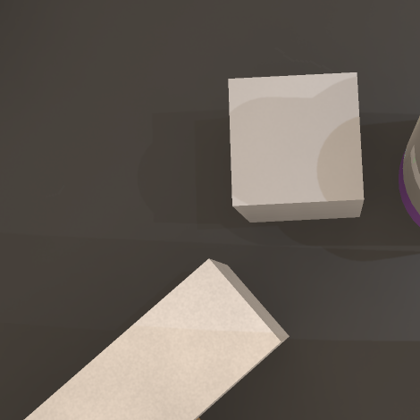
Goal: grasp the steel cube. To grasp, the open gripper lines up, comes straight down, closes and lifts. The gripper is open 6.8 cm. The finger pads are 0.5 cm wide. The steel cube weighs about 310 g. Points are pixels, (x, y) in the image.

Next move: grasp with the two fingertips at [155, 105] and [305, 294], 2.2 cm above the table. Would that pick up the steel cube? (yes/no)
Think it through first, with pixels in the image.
Way in: clear.
The fingers overlap it by 1.2 cm from their tips.
They only catch its edge, so the first finger pushes it aside.
Answer: no
